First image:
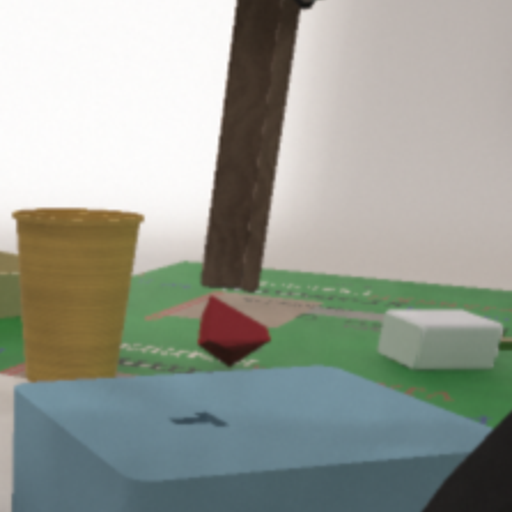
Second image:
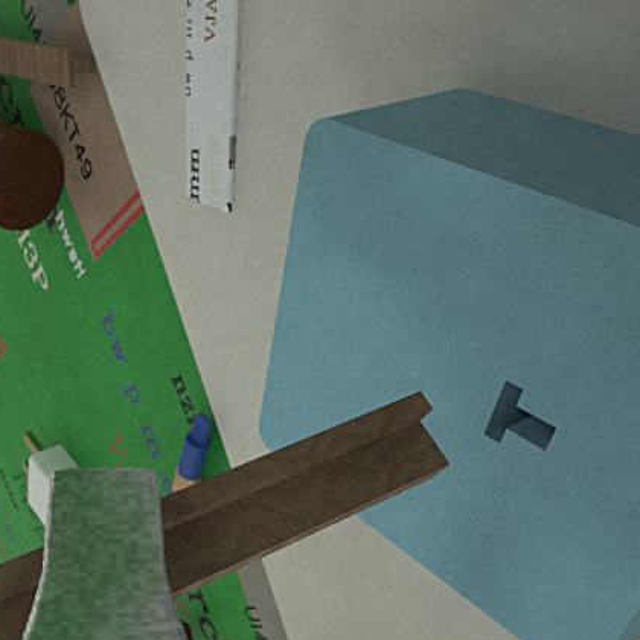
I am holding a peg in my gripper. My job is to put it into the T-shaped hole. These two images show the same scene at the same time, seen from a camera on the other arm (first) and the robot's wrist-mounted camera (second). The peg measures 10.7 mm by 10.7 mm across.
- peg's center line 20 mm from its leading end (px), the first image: [243, 173]
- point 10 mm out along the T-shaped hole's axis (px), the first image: [201, 373]
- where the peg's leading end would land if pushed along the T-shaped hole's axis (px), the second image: [544, 383]
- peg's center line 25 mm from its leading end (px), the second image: [289, 498]
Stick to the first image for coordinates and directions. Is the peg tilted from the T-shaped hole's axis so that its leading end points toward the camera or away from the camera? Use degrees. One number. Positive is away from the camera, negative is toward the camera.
-1.9
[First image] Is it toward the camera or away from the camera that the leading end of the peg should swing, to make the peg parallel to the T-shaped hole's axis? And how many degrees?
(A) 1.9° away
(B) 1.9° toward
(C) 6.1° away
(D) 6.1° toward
A
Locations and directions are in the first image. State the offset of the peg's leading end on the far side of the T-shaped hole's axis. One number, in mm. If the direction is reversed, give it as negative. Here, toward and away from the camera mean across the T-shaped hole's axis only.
-7.3
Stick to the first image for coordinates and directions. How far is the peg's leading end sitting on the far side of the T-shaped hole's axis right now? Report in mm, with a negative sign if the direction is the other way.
-7.3
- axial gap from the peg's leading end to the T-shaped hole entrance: 28.1 mm
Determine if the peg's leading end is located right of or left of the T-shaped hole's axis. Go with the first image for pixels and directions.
right
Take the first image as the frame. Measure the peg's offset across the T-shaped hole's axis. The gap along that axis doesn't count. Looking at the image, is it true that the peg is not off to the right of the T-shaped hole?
No
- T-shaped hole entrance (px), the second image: [521, 423]
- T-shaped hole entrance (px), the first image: [195, 420]
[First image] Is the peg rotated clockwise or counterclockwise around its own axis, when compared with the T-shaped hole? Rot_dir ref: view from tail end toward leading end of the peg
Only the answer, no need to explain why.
clockwise
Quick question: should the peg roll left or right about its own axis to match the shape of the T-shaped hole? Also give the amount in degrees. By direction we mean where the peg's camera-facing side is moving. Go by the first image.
26.5° right
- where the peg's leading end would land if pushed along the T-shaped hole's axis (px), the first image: [210, 431]
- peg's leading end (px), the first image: [227, 288]
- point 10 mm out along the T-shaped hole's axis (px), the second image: [482, 442]
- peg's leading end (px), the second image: [423, 439]
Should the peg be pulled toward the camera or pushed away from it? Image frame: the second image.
pushed
